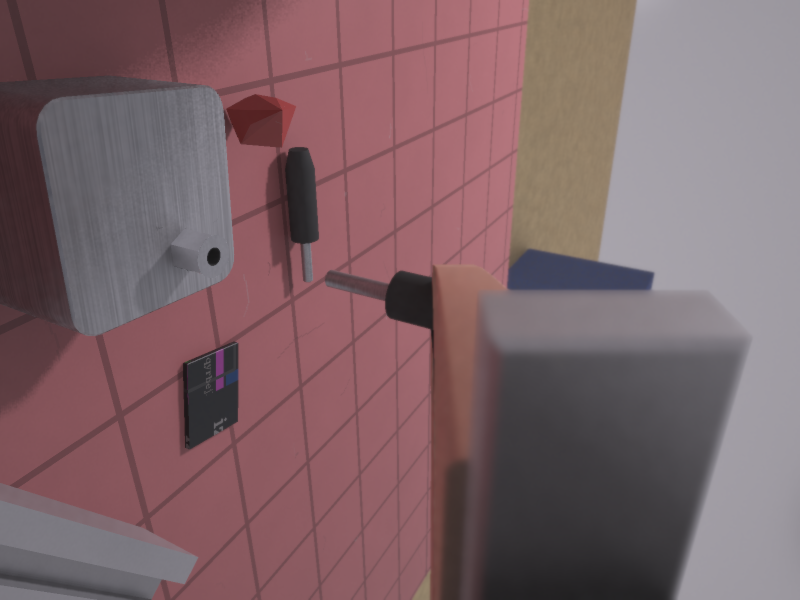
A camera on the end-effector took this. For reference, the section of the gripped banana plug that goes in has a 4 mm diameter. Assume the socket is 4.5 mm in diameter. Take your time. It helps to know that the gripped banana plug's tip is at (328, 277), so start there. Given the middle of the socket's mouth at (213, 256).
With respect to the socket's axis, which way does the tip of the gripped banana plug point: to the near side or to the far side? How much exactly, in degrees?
0 degrees
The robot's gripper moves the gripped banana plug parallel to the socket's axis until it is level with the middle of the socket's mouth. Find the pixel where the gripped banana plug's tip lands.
(232, 254)
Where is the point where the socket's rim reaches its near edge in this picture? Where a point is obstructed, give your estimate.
(207, 255)
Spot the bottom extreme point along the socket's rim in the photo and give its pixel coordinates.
(211, 265)
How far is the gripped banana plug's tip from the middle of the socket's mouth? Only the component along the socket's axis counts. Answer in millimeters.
28 mm
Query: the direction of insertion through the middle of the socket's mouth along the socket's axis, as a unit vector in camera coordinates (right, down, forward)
[-0.88, -0.22, 0.43]
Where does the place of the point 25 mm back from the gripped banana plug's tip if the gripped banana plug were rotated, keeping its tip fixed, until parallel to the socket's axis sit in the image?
(426, 302)
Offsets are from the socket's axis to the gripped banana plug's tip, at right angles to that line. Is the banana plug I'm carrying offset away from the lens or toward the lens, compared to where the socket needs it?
It's offset away from the lens.
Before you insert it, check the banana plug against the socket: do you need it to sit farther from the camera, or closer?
Closer
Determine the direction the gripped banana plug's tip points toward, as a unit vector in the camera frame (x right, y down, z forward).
[-0.88, -0.22, 0.43]
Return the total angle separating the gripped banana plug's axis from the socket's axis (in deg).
0 degrees
